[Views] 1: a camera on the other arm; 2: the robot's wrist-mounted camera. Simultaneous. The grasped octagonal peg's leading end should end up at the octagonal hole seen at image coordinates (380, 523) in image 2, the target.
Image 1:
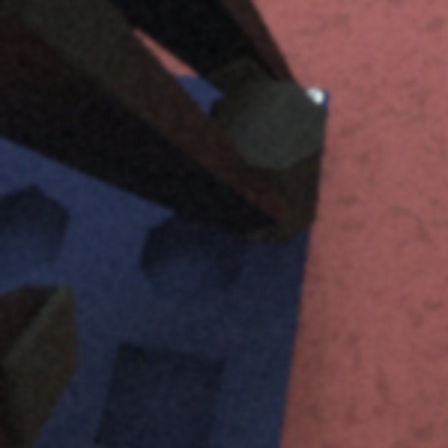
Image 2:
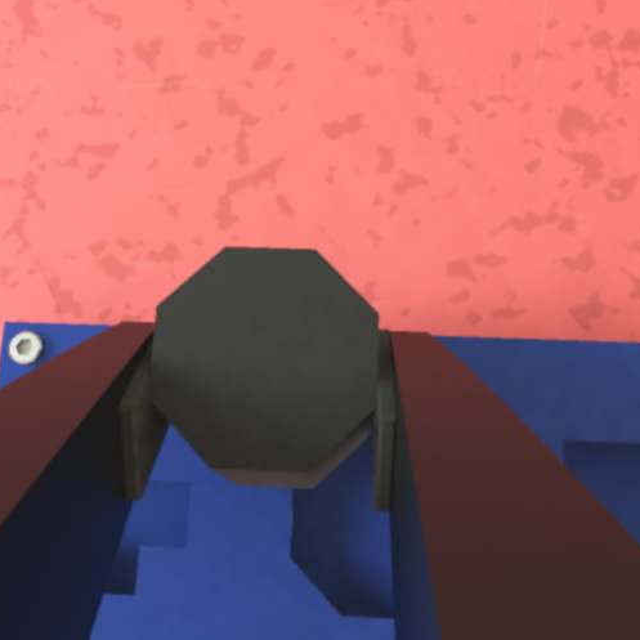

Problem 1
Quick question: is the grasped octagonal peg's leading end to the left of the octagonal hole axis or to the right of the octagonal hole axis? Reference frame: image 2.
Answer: Left
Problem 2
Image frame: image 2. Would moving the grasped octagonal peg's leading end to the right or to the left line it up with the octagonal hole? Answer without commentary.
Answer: Right
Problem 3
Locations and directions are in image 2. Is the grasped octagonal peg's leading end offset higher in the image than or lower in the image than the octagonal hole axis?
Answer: Higher
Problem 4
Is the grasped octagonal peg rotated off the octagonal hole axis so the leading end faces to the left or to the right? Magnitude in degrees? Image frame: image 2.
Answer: 0 degrees
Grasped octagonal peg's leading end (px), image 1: (268, 199)
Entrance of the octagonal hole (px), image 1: (193, 254)
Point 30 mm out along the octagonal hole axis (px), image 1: (185, 199)
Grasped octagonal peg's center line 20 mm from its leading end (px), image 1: (268, 161)
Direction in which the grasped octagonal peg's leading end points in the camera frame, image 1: [-0.03, 0.51, 0.86]
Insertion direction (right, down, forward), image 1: [-0.03, 0.51, 0.86]
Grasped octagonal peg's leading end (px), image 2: (280, 398)
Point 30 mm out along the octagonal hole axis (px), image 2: (391, 519)
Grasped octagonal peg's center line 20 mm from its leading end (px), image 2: (273, 378)
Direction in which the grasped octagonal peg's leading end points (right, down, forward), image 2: [0.04, 0.27, 0.96]
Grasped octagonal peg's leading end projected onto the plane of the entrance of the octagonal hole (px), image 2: (282, 404)
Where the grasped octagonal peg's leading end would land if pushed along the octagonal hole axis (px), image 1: (268, 212)
